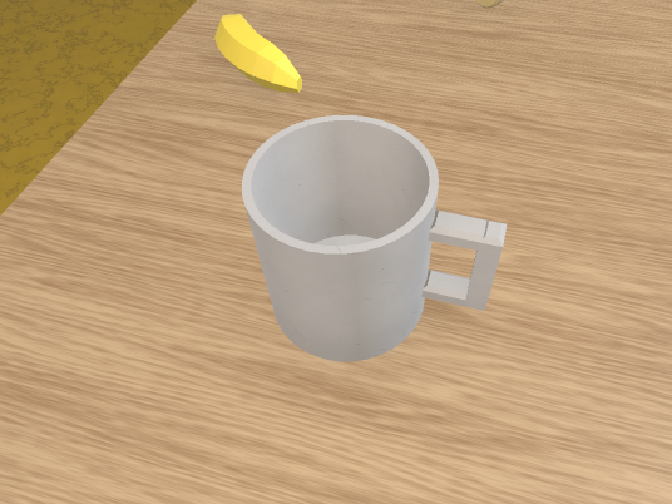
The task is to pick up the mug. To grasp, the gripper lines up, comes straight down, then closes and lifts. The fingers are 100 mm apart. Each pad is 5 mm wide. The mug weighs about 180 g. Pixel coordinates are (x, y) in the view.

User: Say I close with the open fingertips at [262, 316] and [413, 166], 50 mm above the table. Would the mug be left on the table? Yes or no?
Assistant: No
